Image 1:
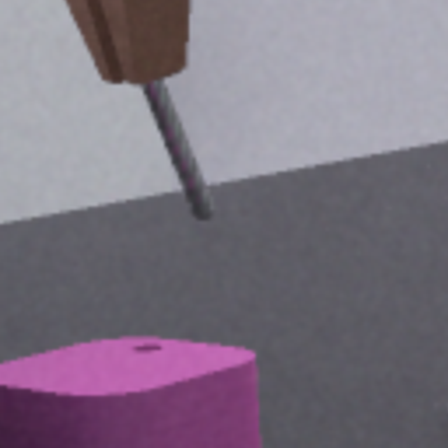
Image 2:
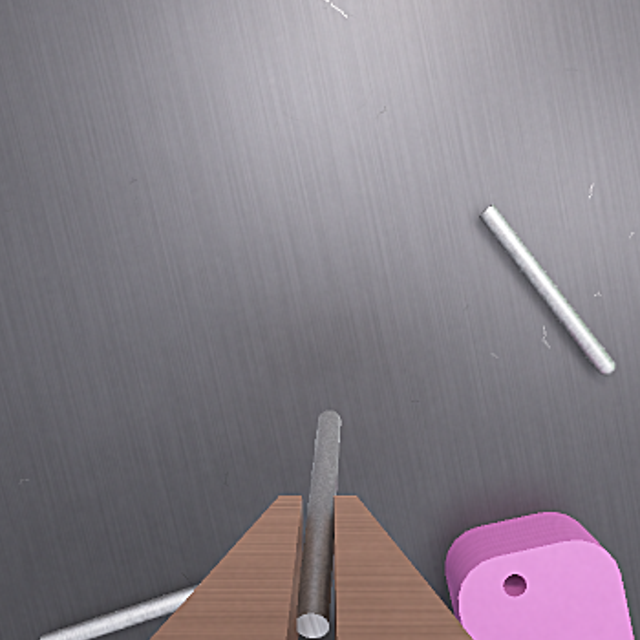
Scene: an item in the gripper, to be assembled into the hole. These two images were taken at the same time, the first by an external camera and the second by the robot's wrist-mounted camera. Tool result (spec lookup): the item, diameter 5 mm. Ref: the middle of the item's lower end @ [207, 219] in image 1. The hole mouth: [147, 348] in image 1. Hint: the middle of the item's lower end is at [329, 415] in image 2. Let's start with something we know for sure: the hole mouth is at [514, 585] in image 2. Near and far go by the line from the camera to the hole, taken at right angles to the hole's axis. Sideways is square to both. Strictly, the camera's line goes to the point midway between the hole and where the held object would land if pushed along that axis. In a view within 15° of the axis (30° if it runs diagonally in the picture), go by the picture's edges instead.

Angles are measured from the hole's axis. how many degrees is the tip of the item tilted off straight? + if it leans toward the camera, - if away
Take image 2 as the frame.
+18°
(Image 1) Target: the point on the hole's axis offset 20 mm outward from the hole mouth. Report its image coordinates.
[141, 242]
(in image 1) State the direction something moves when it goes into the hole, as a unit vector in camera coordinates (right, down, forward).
[0.05, 0.99, 0.12]
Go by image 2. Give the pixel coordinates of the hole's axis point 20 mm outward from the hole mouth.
[540, 629]
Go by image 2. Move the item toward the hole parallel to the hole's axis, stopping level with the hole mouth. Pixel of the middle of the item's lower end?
[329, 402]
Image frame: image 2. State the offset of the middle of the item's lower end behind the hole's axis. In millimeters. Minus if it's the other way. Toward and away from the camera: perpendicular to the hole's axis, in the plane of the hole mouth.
-60.6
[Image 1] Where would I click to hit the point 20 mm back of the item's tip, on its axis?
[173, 134]
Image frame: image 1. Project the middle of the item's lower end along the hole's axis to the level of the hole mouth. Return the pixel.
[211, 287]
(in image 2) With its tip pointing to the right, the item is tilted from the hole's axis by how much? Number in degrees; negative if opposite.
10
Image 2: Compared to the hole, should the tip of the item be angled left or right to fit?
Left.
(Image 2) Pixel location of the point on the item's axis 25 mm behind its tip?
[323, 489]
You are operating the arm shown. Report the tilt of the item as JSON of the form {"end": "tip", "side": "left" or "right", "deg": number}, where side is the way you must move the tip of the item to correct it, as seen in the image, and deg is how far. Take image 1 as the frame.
{"end": "tip", "side": "left", "deg": 18}
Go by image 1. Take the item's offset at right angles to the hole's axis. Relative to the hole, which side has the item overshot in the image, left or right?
Right
